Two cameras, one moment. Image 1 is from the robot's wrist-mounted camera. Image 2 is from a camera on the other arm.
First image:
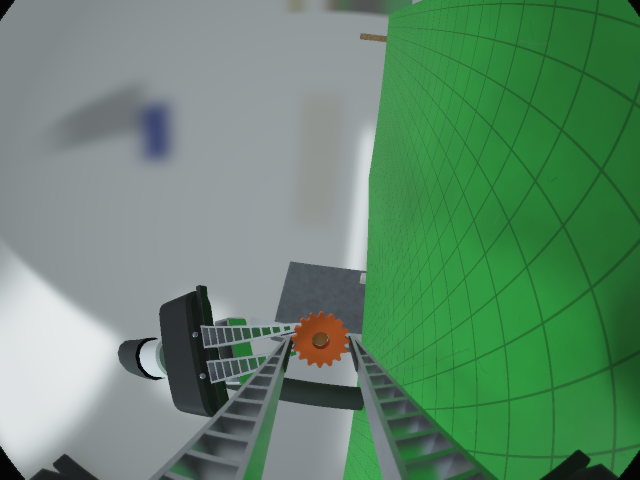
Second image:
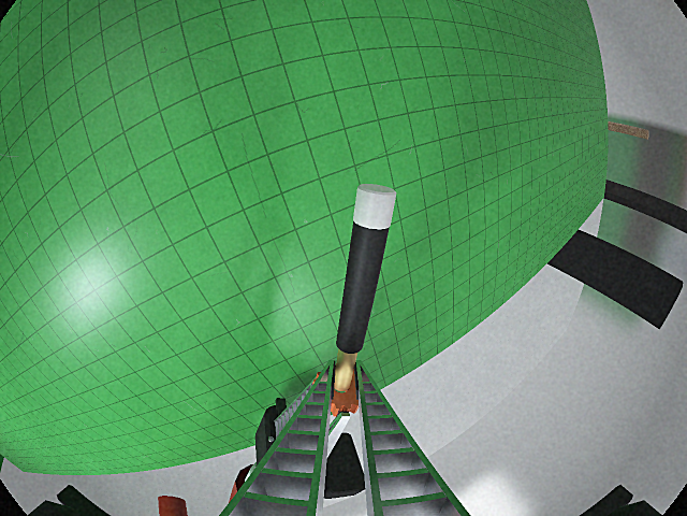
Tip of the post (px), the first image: (319, 337)
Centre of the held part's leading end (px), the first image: (320, 337)
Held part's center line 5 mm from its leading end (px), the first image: (320, 339)
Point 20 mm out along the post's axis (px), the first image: (321, 342)
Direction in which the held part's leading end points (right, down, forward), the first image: [-0.05, 0.25, 0.97]
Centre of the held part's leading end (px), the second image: (341, 385)
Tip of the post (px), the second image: (341, 384)
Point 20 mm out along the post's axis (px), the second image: (337, 403)
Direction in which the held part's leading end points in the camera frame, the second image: [0.19, -0.88, -0.43]
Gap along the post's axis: 1 mm
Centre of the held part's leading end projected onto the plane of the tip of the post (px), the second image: (341, 384)
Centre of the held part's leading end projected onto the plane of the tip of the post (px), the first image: (320, 337)
